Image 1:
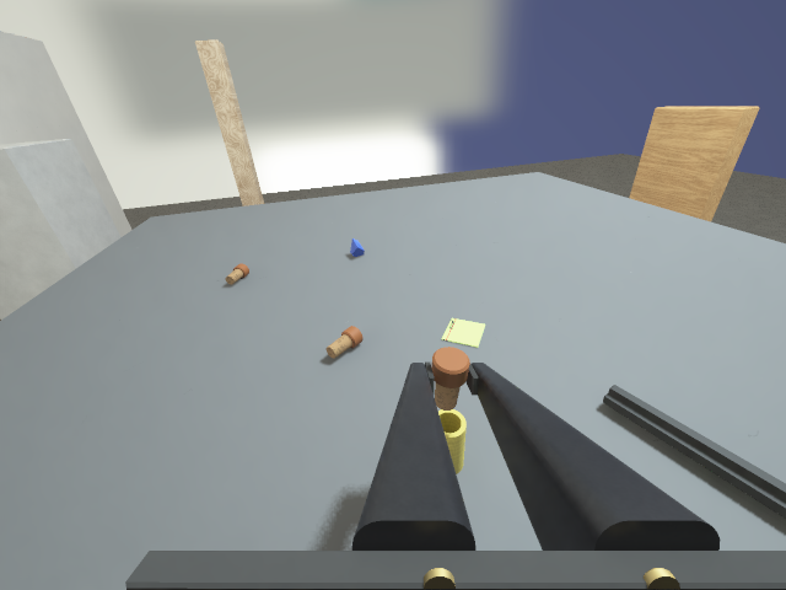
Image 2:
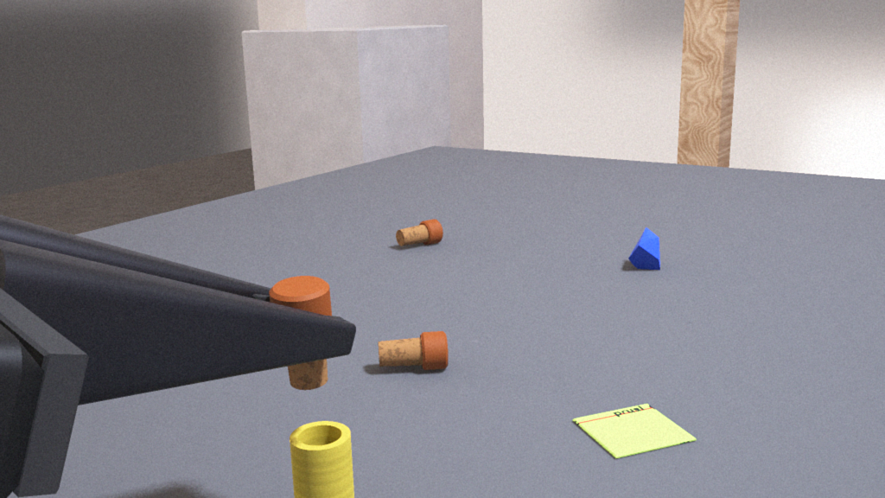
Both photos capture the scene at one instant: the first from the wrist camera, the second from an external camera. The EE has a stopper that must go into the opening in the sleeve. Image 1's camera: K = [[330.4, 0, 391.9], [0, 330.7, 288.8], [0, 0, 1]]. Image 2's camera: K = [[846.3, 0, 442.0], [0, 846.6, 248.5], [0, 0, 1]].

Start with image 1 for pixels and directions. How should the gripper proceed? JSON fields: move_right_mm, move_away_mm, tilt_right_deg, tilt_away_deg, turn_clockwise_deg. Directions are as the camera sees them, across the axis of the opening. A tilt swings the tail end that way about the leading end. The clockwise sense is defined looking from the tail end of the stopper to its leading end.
{"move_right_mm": 1.9, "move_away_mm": 1.3, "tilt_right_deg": -4, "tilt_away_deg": 4, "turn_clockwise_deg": 0}
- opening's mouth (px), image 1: [448, 422]
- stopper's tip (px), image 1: [445, 401]
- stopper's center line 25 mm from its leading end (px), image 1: [450, 363]
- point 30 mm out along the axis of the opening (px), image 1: [450, 377]
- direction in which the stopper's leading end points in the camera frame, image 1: [0.01, 0.83, 0.56]
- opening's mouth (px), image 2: [320, 435]
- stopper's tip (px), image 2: [309, 380]
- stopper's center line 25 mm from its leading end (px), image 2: [300, 296]
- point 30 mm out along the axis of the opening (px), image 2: [312, 333]
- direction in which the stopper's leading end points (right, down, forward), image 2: [0.04, 0.93, 0.35]
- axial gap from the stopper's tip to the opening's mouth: 16.0 mm
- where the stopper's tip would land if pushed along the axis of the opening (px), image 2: [312, 434]
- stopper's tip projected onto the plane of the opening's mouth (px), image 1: [445, 424]

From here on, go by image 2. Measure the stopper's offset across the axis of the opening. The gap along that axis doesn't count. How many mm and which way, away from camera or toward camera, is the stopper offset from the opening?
1.2 mm away from the camera.

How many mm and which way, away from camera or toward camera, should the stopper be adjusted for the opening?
1.2 mm toward the camera.
